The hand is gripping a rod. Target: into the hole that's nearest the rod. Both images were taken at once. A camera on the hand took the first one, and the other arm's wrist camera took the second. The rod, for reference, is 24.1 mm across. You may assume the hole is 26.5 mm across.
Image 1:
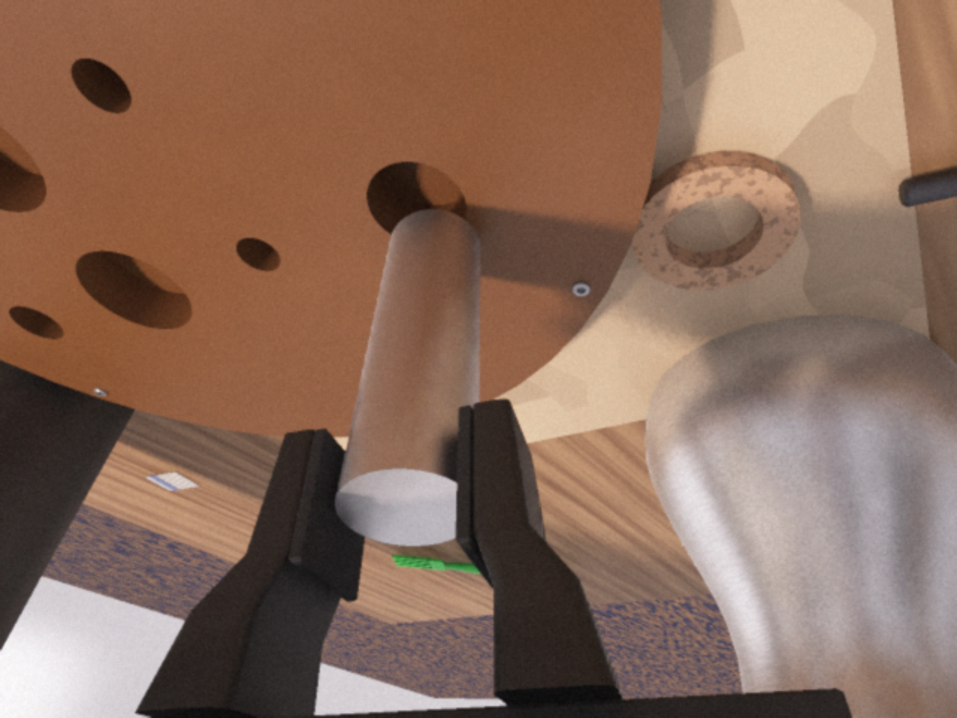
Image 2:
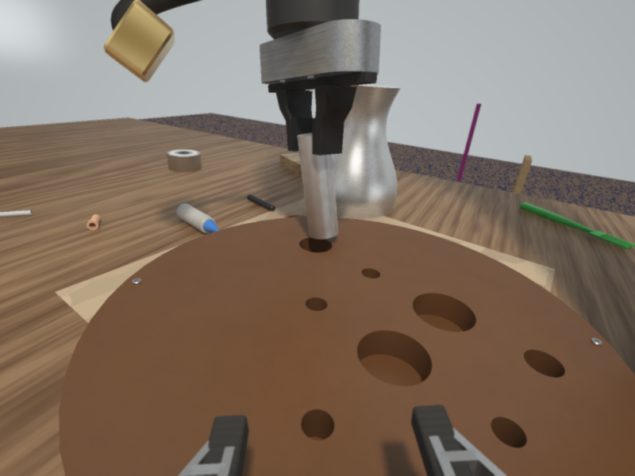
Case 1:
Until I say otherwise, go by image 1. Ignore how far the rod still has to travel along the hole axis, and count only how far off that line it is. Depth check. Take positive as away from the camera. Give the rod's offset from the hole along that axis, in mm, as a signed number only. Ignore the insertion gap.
+6.6
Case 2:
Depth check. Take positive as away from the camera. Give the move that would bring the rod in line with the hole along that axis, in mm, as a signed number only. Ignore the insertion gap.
-6.6
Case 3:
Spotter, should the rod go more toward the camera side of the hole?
Yes
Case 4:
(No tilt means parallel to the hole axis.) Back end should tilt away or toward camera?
away
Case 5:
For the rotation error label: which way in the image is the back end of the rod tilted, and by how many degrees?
Right, 4°
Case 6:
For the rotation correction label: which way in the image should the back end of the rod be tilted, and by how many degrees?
Left, 4°
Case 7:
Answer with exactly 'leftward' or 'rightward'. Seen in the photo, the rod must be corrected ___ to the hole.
leftward
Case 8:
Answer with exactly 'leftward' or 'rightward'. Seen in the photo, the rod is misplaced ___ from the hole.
rightward
